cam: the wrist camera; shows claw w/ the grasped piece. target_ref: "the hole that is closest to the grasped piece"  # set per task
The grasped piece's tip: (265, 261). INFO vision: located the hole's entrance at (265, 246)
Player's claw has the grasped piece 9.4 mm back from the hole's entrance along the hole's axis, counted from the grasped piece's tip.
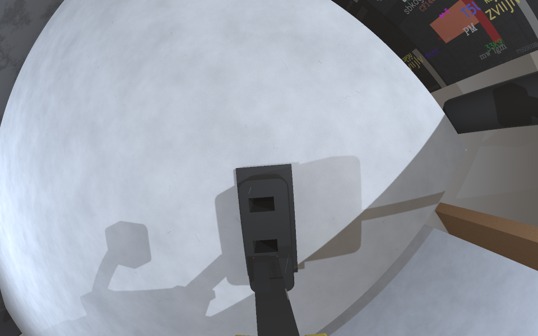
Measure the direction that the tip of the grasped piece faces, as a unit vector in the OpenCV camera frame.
[-0.11, -0.12, 0.99]
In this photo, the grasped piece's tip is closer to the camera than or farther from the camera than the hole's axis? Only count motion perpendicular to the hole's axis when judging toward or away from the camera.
Farther
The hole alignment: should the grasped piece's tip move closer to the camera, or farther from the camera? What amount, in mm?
Closer, 7.8 mm
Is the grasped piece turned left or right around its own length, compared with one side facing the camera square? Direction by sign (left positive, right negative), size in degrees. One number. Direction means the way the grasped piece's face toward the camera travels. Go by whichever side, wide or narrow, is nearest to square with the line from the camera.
-5
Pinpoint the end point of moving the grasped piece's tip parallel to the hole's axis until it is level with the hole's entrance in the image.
(265, 255)
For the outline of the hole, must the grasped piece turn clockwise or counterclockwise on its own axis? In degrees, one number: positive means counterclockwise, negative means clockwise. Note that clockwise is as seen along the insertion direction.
+3
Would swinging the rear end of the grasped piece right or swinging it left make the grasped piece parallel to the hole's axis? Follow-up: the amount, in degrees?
Left, 5°
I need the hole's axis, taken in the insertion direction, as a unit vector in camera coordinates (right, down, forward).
[-0.02, -0.04, 1.00]
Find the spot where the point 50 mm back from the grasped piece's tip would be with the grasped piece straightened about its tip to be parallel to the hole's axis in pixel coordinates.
(263, 305)
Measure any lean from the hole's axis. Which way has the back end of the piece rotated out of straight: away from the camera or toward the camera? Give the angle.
Away from the camera, 4°
